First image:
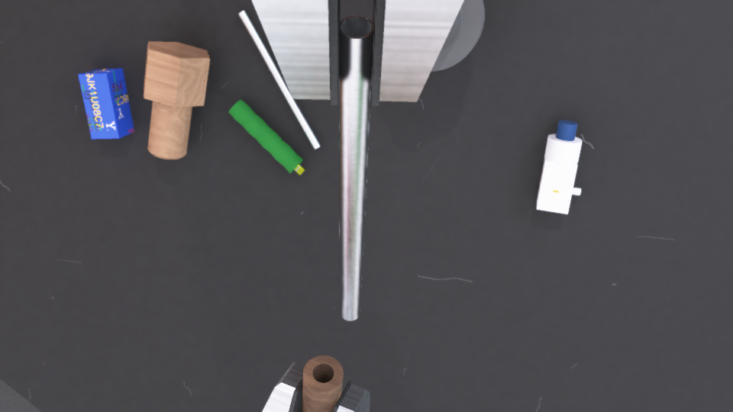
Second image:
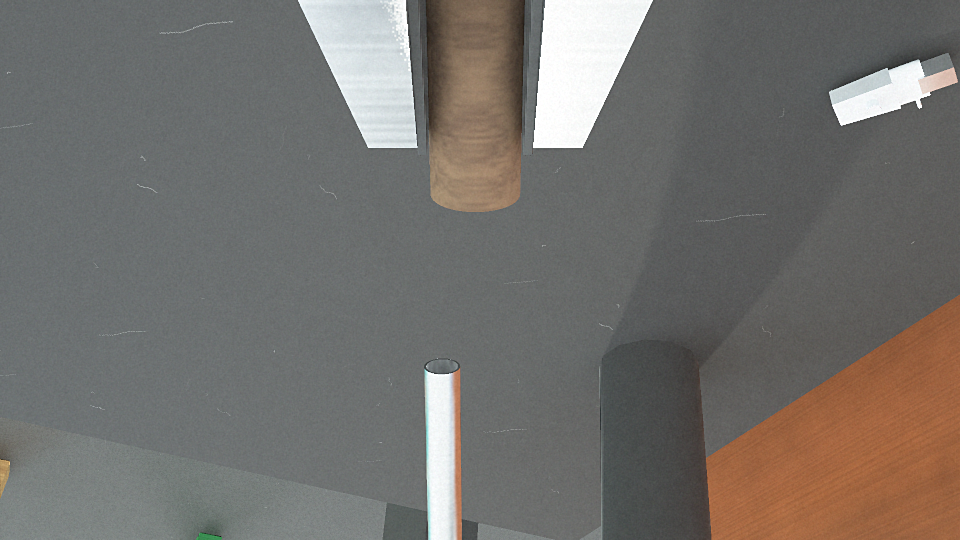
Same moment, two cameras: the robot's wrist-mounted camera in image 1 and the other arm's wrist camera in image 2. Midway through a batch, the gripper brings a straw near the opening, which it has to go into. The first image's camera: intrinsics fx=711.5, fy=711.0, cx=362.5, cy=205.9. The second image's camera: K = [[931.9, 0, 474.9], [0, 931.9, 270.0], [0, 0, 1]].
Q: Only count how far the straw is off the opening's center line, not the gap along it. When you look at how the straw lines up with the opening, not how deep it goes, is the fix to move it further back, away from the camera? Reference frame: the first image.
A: No
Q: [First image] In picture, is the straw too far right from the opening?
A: Yes
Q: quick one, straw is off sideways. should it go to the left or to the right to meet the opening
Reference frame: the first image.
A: to the left
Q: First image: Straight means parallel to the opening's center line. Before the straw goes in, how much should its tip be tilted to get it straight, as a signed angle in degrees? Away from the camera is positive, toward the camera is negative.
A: -8°
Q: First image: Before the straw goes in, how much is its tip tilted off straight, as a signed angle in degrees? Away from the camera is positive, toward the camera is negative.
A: +8°
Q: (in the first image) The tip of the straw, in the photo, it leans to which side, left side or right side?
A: right
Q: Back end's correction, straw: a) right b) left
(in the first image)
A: a
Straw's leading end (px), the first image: (350, 311)
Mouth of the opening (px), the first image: (323, 373)
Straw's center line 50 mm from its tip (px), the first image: (352, 201)
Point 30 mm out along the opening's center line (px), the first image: (327, 315)
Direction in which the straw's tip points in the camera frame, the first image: [-0.02, 0.58, 0.81]
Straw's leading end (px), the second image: (442, 366)
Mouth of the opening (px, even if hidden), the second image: (475, 193)
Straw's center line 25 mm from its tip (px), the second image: (444, 506)
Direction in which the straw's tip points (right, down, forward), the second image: [0.00, -0.94, -0.35]
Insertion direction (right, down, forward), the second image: [0.00, -0.88, -0.47]
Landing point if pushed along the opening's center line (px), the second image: (438, 182)
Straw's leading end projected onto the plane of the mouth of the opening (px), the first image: (343, 369)
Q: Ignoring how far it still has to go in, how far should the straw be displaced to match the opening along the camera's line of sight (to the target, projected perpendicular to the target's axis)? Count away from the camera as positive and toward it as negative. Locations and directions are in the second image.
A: -3.8 mm
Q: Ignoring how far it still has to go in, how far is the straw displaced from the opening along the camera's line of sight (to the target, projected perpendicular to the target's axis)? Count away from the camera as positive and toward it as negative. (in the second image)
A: +3.8 mm
